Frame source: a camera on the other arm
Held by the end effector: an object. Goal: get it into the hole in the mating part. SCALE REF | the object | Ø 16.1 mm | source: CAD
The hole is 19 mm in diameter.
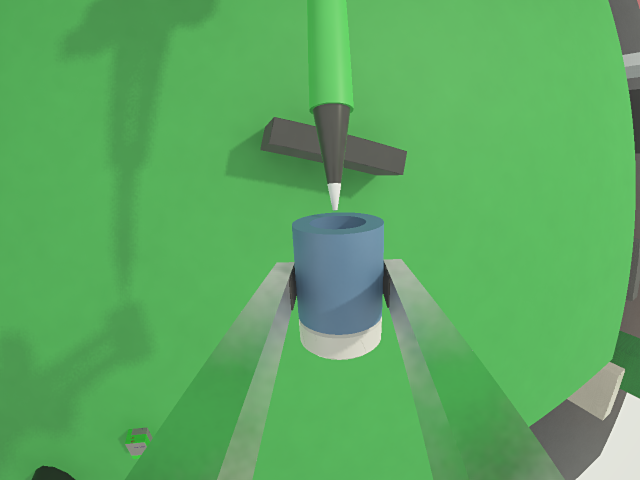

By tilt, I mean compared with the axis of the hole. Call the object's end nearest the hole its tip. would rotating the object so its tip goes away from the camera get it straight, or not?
yes
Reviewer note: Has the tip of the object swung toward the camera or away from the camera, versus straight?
The tip has swung 15° toward the camera.
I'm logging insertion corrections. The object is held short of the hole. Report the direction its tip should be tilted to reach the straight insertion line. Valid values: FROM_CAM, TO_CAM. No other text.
FROM_CAM
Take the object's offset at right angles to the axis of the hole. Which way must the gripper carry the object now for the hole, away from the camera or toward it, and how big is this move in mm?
Toward the camera, 6 mm.
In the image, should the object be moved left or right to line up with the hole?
Right
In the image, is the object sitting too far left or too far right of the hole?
Left
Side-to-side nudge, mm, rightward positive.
1 mm
